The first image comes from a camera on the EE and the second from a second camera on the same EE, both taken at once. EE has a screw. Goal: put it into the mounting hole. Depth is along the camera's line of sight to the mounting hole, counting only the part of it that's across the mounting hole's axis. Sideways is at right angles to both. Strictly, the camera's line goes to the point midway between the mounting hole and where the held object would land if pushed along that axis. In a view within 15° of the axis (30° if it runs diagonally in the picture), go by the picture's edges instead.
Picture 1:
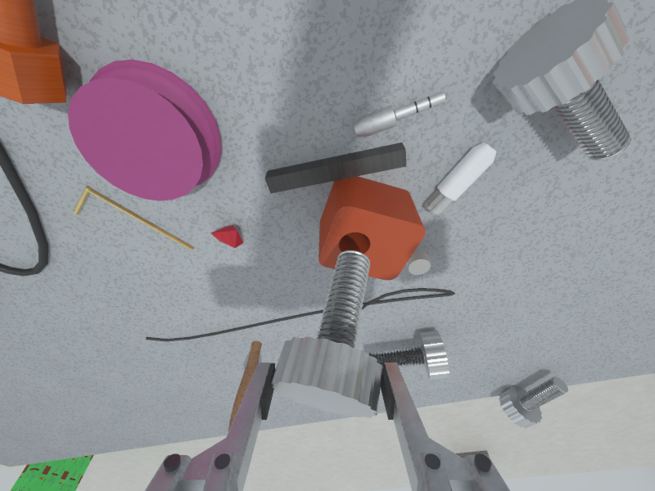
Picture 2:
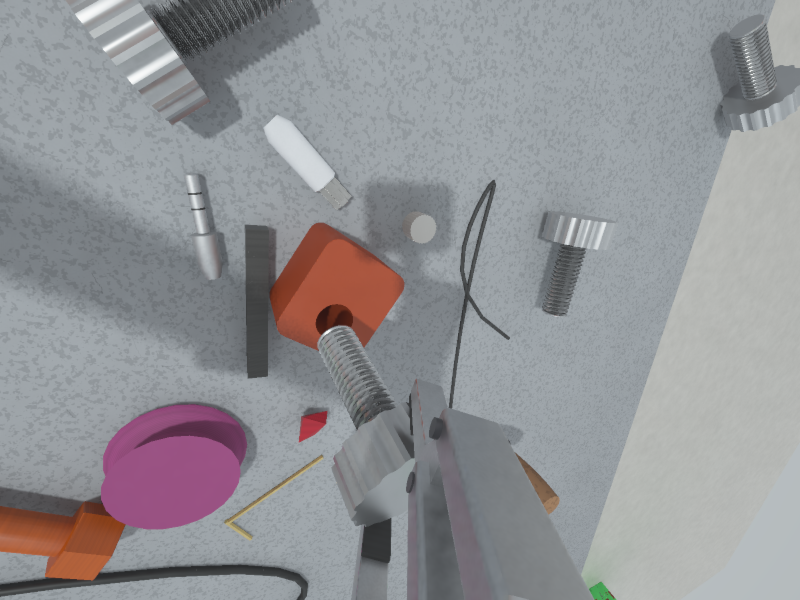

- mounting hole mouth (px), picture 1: (354, 244)
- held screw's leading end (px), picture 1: (354, 259)
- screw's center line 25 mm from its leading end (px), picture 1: (345, 296)
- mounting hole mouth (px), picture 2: (334, 321)
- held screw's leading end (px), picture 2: (335, 339)
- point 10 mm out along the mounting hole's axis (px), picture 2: (339, 329)
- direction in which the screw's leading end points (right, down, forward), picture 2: [-0.47, -0.60, 0.64]
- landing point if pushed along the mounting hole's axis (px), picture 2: (327, 323)
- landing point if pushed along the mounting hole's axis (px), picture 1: (352, 240)
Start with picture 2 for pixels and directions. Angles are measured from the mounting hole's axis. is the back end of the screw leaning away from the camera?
yes
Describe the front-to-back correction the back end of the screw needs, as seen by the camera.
Leaning toward the camera
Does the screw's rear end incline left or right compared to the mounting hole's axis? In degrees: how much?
0 deg
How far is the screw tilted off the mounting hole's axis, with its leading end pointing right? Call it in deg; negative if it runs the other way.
0
